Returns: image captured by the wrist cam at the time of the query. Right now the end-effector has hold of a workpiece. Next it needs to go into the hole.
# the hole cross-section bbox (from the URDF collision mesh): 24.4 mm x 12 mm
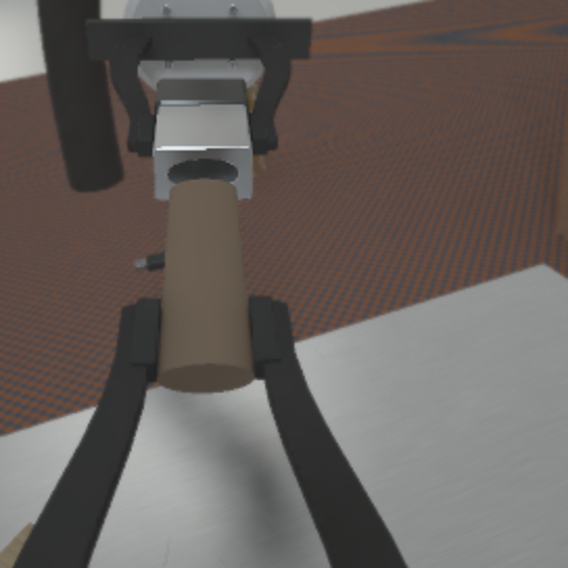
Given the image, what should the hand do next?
It's lined up and straight, so guide it straight in.
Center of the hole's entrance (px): (203, 174)
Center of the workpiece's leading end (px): (203, 191)
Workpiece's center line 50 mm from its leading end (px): (204, 295)
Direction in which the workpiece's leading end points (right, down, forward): [-0.04, -0.52, 0.85]
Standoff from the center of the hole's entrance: 10.6 mm
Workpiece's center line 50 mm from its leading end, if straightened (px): (204, 295)
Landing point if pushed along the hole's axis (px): (203, 174)
